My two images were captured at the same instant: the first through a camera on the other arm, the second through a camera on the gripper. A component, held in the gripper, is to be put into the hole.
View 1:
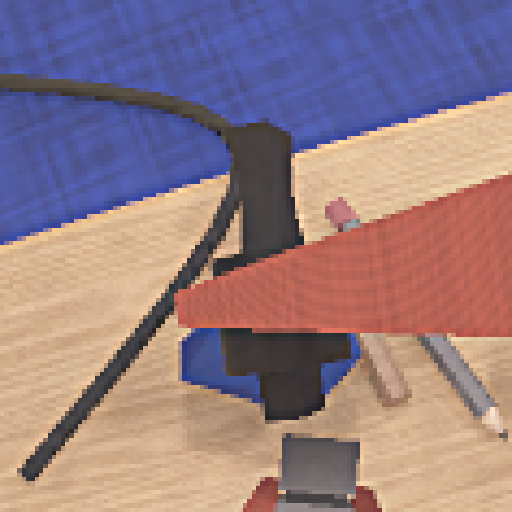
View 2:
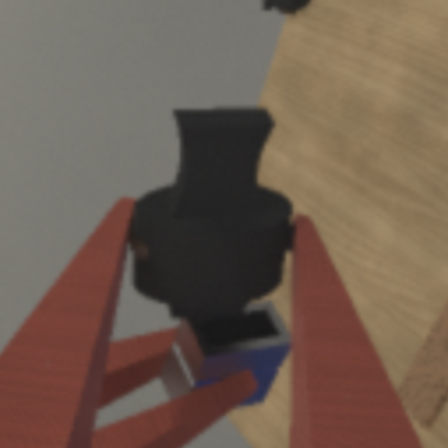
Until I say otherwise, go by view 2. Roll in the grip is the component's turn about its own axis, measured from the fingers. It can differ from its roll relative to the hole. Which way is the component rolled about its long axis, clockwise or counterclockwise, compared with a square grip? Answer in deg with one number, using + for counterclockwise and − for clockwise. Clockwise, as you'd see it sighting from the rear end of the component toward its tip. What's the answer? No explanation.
16

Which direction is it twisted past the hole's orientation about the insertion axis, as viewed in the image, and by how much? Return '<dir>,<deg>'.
clockwise,12

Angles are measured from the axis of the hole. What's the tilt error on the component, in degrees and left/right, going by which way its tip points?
13° right

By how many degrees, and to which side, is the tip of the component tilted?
13° to the right

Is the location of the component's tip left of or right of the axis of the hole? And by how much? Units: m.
left, 0.0081 m

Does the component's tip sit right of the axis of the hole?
no

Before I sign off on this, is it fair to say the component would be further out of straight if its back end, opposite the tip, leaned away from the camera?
Yes

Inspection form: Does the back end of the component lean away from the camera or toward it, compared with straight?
The back end leans 7° away from the camera.
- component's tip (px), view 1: (296, 415)
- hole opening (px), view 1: (322, 437)
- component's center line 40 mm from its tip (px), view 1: (262, 155)
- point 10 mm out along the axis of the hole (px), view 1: (328, 374)
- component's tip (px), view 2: (204, 307)
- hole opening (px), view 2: (239, 327)
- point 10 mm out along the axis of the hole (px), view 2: (253, 296)
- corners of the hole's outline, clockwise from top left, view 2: (199, 320), (265, 310), (278, 334), (211, 345)
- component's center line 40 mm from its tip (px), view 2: (222, 134)
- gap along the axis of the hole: 0.0029 m
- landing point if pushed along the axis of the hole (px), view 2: (201, 316)
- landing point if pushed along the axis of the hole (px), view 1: (294, 434)

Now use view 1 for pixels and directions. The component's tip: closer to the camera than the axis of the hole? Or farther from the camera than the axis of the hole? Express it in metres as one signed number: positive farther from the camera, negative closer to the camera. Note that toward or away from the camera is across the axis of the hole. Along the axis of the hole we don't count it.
-0.0070

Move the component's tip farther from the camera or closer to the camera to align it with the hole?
farther
